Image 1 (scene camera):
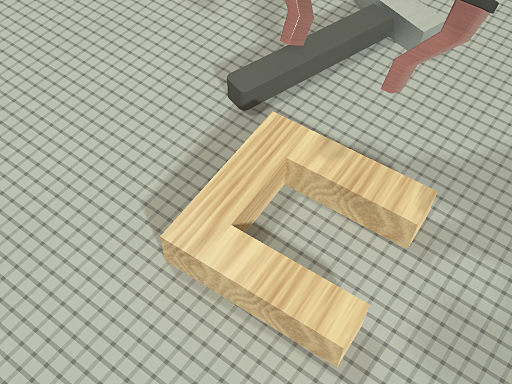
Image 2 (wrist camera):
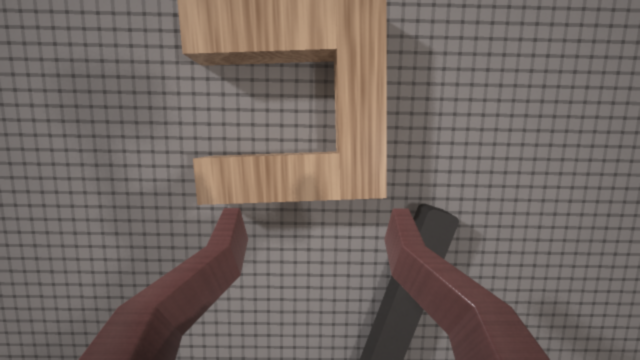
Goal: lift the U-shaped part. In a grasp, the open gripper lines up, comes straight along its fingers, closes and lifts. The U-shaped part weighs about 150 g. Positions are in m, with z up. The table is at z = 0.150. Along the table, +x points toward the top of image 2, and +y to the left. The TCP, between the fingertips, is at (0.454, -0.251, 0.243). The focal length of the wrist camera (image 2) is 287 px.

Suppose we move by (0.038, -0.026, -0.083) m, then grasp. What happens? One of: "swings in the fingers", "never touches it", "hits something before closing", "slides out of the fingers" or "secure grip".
hits something before closing

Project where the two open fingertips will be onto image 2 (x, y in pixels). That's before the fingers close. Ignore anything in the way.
(312, 133) and (398, 134)

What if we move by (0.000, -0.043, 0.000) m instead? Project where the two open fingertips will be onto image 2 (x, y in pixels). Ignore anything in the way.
(351, 224) and (494, 224)

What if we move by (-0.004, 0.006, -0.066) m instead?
(262, 200) and (353, 200)
